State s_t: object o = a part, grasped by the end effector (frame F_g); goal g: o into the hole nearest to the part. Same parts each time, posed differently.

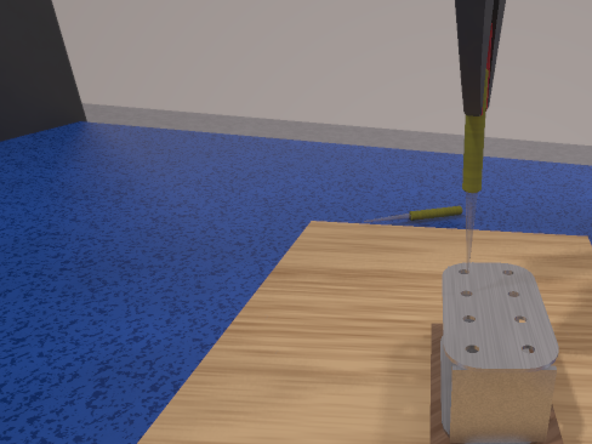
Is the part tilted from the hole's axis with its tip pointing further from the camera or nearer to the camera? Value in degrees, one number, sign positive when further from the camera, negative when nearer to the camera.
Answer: 0
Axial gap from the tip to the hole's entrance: 11.5 mm

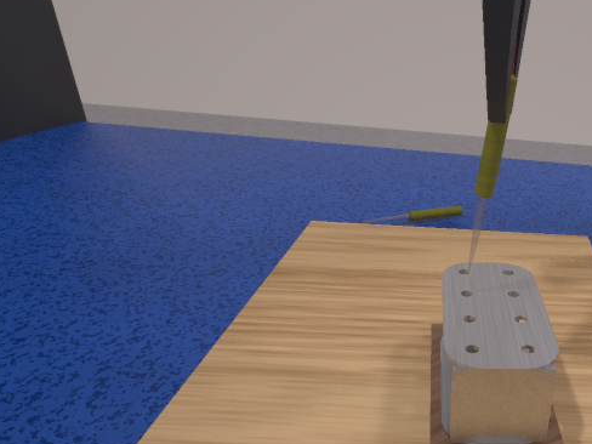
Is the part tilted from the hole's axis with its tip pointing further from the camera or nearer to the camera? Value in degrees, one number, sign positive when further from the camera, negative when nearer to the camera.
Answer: 3
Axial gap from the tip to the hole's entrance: 11.0 mm
